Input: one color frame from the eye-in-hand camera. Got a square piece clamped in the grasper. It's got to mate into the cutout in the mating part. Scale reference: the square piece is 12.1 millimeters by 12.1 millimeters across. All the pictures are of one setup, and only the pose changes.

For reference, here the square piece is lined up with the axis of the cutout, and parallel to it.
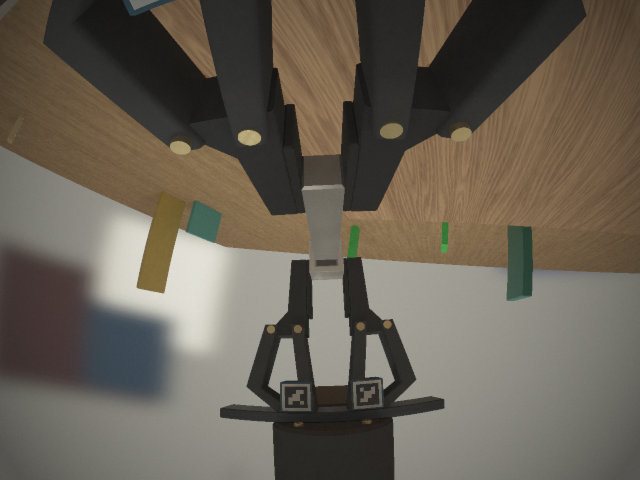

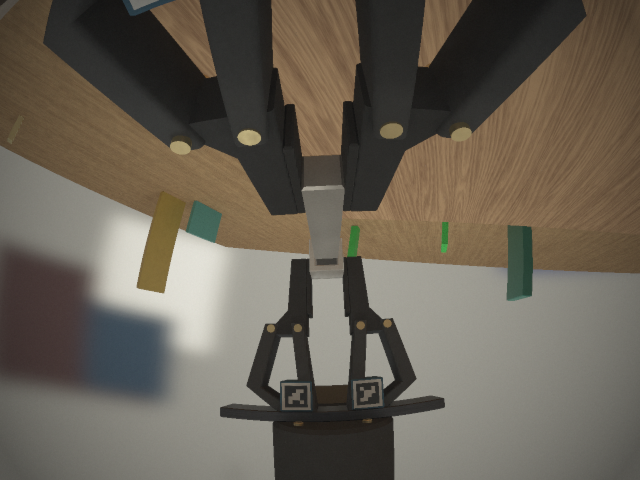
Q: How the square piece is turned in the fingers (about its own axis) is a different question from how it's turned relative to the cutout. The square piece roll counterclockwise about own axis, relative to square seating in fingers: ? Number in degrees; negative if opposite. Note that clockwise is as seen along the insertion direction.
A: 0
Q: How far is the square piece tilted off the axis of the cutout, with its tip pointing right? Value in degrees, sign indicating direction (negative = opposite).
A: 0
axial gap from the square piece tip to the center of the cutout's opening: 1.07 cm
